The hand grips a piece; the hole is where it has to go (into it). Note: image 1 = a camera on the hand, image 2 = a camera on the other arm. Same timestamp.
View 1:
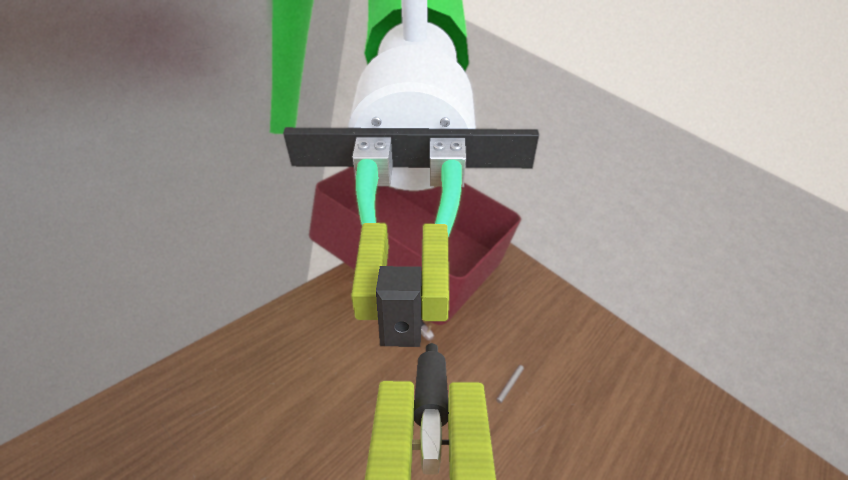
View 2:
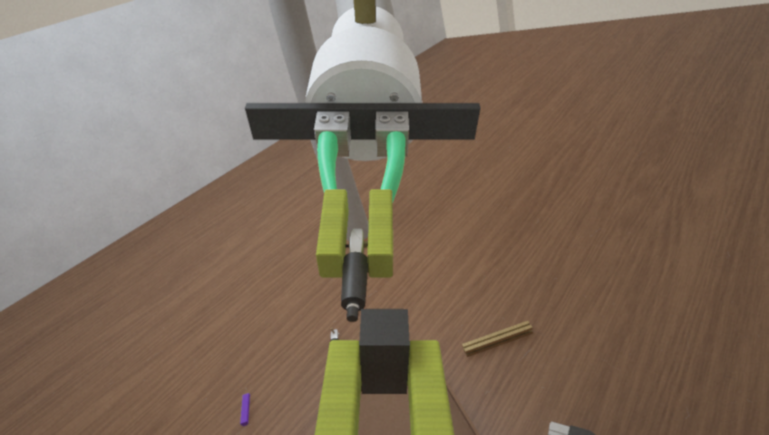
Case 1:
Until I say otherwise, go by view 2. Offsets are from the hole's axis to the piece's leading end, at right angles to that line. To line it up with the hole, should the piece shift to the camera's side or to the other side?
the camera's side
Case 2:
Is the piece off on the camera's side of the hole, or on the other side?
the other side
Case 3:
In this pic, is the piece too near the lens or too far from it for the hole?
Too far
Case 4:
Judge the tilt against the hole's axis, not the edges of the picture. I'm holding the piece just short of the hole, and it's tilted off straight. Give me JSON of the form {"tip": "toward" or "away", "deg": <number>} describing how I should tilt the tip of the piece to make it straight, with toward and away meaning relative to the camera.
{"tip": "toward", "deg": 4}
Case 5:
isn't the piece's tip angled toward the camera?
no
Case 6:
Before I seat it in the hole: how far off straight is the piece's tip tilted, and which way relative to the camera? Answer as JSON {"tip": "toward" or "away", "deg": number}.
{"tip": "away", "deg": 4}
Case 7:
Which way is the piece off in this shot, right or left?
It's off to the left.
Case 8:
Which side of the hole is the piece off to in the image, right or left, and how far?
Left, 10 mm
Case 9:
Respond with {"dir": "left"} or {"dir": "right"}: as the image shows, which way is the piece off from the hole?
{"dir": "left"}
